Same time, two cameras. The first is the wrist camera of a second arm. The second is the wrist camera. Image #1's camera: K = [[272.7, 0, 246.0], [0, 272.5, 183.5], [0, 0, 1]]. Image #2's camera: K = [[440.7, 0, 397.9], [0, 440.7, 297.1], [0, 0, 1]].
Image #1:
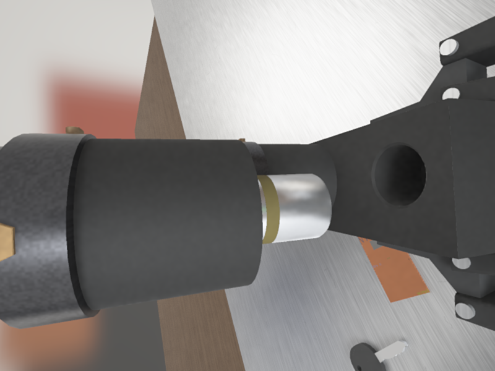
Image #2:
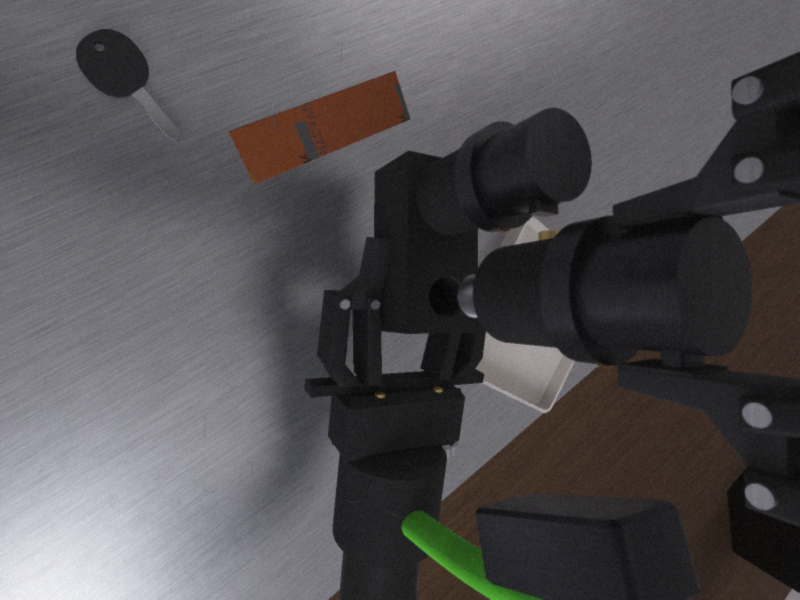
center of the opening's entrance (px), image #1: (395, 175)
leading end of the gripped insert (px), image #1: (313, 205)
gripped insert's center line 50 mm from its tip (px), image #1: (103, 221)
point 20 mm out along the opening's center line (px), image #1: (338, 178)
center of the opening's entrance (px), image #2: (446, 296)
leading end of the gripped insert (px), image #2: (473, 296)
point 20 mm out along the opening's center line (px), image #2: (474, 295)
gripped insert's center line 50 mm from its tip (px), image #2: (581, 291)
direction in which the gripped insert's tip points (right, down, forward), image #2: [-0.48, 0.02, 0.88]
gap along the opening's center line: 28.7 mm
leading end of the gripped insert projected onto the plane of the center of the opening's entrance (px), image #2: (433, 297)
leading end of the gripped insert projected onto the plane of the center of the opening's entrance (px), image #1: (398, 199)
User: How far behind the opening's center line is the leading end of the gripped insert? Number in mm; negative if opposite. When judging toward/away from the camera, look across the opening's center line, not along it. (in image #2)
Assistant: -7.0
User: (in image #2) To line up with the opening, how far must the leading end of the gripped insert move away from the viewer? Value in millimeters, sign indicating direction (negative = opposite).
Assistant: +7.0
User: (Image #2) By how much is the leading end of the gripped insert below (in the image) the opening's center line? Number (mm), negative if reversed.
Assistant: +0.1
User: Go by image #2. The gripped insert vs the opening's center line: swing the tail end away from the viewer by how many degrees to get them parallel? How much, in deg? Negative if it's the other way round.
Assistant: 0
